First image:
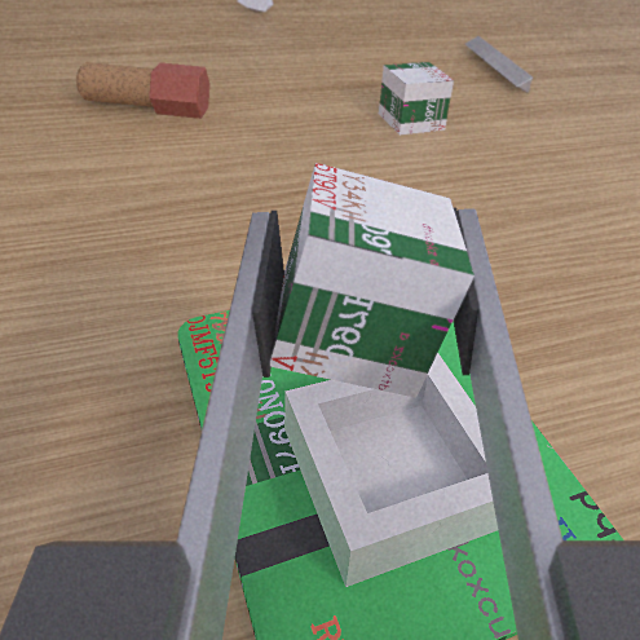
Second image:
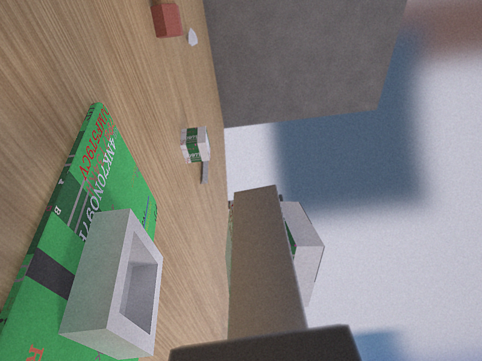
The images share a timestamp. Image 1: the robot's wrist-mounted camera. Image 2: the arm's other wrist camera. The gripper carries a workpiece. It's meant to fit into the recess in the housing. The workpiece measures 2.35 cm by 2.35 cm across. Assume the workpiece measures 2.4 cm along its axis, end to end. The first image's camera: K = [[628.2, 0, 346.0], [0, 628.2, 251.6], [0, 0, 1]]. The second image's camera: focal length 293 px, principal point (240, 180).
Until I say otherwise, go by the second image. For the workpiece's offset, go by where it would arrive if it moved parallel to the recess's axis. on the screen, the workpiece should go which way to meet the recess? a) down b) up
a
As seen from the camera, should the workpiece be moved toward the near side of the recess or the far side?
far
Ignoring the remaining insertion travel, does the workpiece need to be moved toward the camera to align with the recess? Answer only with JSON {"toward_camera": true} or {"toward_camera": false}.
{"toward_camera": false}
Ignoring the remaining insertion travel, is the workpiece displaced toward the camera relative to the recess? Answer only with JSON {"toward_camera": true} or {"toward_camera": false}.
{"toward_camera": true}
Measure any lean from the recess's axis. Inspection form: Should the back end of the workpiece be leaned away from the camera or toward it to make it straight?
The back end should be leaned 12° toward the camera.
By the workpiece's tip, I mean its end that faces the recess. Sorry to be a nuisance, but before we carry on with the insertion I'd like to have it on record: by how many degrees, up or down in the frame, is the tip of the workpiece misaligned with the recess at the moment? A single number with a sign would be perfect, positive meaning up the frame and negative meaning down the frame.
+6°
